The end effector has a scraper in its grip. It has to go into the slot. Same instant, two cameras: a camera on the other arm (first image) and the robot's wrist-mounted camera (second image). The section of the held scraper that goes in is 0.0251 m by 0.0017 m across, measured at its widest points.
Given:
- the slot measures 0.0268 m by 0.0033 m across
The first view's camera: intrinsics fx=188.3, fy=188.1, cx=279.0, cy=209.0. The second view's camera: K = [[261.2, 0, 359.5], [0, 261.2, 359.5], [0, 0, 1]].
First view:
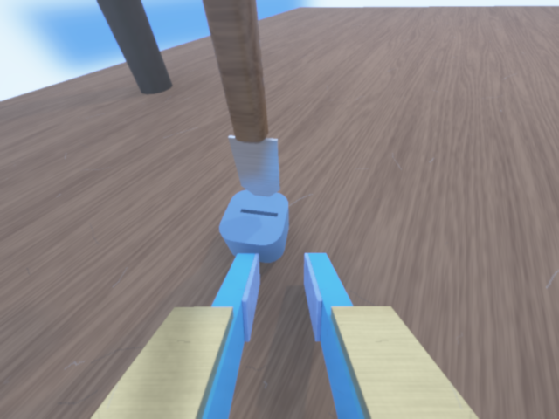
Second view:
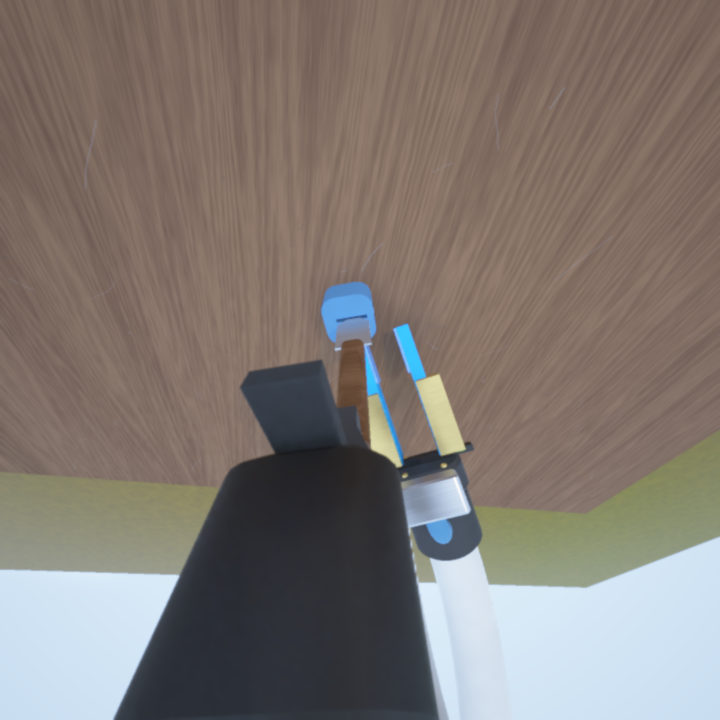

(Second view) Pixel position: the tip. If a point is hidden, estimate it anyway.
[353, 319]
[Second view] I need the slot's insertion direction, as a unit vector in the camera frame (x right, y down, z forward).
[-0.02, -0.61, 0.80]
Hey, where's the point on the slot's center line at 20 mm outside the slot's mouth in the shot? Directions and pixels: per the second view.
[351, 330]
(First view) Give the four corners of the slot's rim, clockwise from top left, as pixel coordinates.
[241, 208], [278, 213], [277, 217], [239, 212]
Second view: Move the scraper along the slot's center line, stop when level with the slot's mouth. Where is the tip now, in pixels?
[353, 312]
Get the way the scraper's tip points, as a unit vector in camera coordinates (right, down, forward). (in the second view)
[-0.02, -0.58, 0.81]
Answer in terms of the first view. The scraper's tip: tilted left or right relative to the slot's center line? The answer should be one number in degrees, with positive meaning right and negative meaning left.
-1
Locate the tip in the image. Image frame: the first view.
[262, 195]
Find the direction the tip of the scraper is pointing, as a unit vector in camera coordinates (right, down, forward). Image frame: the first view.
[0.04, 0.64, 0.77]
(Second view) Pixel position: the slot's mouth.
[351, 318]
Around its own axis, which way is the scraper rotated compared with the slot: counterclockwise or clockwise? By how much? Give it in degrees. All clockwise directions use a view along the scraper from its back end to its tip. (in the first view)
0°
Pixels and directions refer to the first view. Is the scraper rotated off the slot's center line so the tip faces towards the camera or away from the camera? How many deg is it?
1° towards
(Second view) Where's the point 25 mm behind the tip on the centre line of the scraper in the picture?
[353, 334]
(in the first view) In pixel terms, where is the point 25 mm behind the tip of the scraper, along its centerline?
[256, 164]
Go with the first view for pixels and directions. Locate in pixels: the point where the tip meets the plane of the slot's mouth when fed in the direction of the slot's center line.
[264, 206]
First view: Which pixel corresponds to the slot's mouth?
[258, 212]
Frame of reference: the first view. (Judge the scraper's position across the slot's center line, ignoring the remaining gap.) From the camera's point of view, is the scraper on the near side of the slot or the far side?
The far side.
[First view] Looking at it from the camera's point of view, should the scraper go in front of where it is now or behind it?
front
